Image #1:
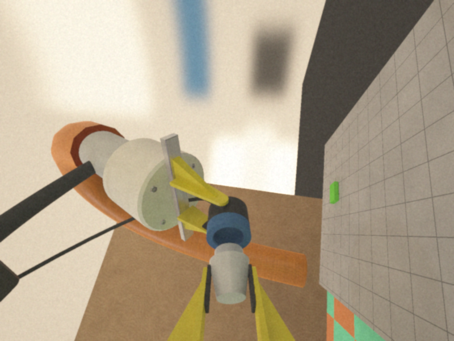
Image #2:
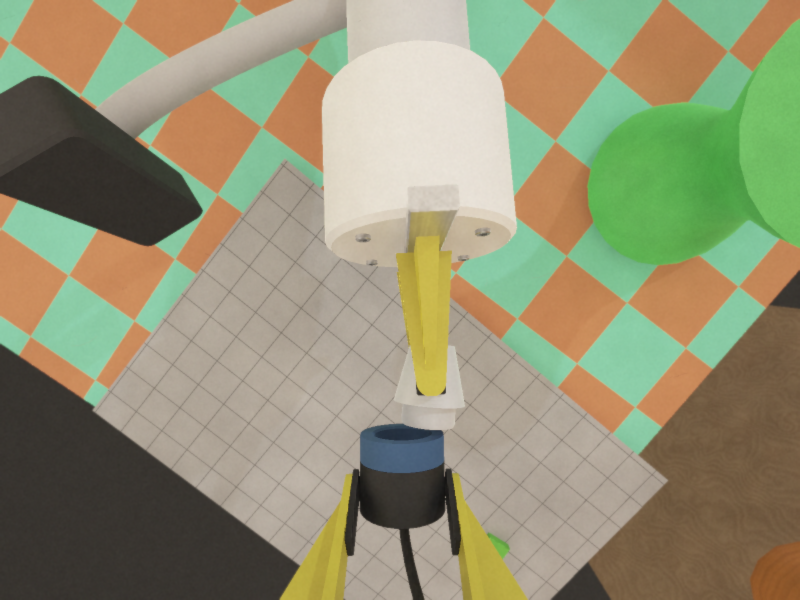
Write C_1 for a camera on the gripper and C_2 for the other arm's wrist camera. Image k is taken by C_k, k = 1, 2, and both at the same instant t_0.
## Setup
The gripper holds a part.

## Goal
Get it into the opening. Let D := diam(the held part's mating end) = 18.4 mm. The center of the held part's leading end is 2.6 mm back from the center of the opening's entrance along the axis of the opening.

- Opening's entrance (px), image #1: (228, 238)
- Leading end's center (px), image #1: (228, 250)
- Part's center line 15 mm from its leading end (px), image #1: (230, 274)
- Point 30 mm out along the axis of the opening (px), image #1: (230, 287)
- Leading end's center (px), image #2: (427, 424)
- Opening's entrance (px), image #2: (401, 432)
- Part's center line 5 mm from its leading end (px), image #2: (428, 409)
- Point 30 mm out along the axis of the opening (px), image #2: (401, 345)
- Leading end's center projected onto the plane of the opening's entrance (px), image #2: (427, 432)
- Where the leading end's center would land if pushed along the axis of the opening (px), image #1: (228, 247)
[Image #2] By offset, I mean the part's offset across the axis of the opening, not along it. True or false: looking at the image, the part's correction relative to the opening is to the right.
False
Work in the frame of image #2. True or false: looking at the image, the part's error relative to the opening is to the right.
True
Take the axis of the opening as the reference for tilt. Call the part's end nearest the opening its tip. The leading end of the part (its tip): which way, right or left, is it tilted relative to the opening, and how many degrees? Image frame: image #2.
Left, 5°
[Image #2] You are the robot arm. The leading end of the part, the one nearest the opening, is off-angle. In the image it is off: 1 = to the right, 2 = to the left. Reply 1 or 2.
2
